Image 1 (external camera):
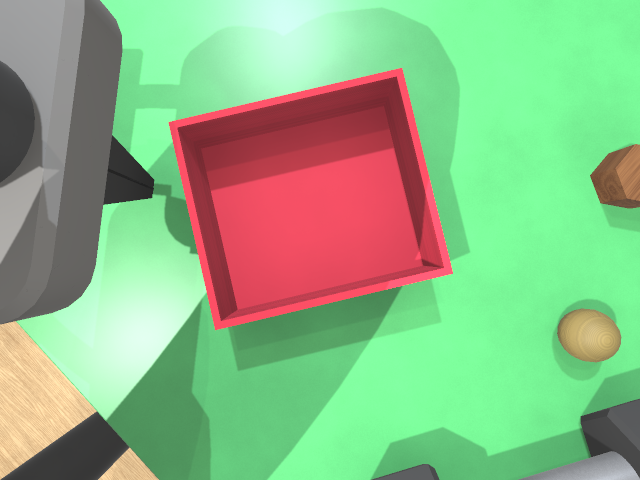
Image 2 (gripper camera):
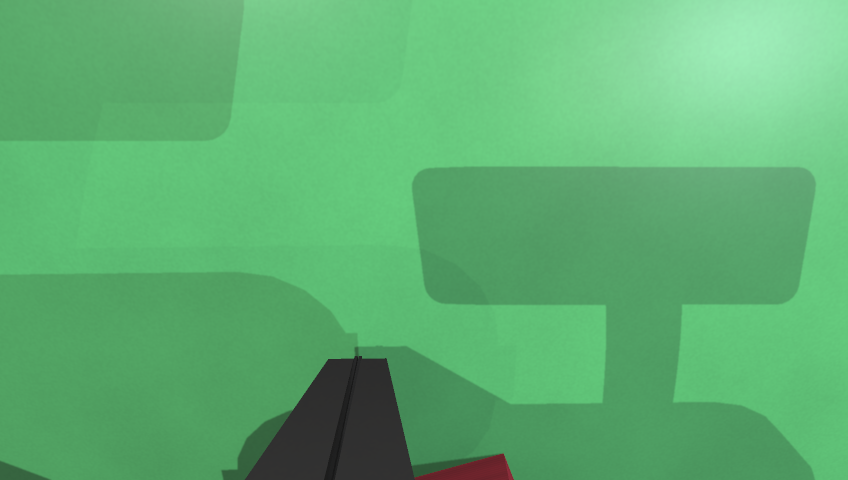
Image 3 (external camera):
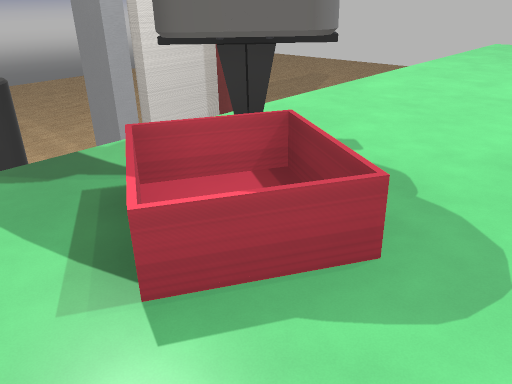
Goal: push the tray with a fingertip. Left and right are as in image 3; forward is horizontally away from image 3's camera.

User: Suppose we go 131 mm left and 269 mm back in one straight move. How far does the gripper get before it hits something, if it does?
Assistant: About 31 mm
